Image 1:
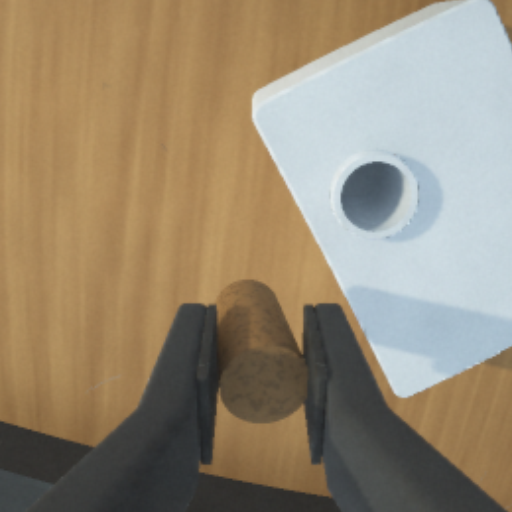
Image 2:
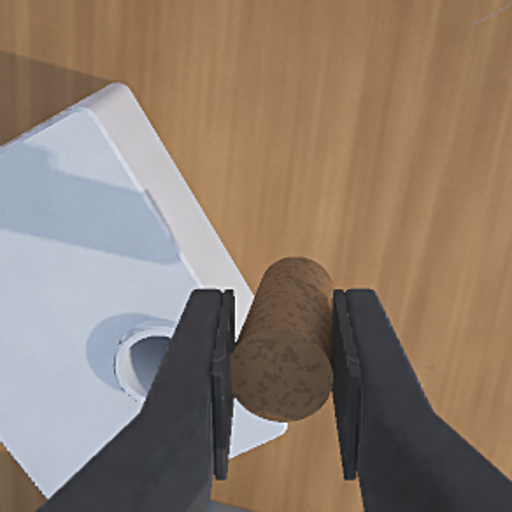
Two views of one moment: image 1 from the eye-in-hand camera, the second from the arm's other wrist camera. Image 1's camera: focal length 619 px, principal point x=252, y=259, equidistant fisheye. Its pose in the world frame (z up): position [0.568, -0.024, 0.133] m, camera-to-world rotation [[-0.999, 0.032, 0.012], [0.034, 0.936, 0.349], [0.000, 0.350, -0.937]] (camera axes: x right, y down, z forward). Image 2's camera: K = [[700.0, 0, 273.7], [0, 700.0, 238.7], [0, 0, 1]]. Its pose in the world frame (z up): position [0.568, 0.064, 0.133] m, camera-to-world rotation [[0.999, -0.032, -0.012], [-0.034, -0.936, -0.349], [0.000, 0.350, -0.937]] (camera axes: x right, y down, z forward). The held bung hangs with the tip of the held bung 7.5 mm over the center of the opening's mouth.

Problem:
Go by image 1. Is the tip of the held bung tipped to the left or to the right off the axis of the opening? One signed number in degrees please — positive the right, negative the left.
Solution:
-6.2
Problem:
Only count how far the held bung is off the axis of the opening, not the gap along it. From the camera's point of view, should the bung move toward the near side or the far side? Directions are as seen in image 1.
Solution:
Toward the near side.
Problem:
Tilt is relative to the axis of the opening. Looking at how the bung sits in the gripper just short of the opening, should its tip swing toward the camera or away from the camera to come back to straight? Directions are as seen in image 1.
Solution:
Its tip should swing 2.0° away from the camera.
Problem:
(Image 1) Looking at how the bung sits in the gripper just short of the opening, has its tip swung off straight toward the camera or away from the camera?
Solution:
Its tip has swung 2.0° toward the camera.
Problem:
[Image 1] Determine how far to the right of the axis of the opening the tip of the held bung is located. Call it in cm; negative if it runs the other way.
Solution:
-2.67
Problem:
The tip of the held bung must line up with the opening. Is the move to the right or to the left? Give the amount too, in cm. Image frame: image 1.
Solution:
2.67 cm right
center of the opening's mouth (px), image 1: x=376, y=197
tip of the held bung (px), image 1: x=246, y=309
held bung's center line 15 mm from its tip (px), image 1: x=257, y=352
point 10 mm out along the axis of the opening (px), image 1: x=388, y=213
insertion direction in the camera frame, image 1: [0.00, -0.35, 0.94]
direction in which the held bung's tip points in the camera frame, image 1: [-0.11, -0.35, 0.93]
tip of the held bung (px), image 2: x=296, y=290
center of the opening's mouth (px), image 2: x=160, y=369
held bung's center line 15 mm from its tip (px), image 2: x=287, y=338
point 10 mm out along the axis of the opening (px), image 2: x=150, y=402
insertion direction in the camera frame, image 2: [0.00, -0.35, 0.94]
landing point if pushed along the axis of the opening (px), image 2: x=295, y=271
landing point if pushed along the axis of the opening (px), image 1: x=246, y=292
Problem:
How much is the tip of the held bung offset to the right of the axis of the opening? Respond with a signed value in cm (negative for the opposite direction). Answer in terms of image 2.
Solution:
1.97
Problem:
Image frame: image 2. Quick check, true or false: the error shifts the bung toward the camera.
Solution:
True
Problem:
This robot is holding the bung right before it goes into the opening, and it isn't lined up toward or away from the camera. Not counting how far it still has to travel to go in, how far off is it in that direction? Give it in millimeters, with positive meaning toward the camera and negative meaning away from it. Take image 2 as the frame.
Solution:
+21.1 mm
